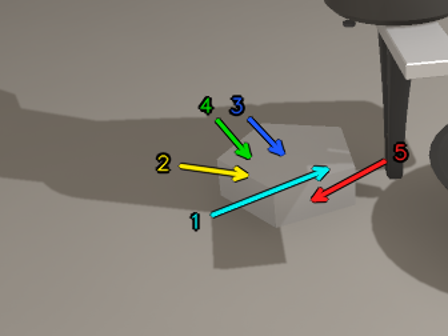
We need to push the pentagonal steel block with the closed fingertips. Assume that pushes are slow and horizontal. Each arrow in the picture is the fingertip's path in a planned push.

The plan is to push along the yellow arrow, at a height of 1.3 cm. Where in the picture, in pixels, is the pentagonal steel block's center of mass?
(290, 170)

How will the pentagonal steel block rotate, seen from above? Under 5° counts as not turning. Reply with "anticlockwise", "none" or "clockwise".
anticlockwise
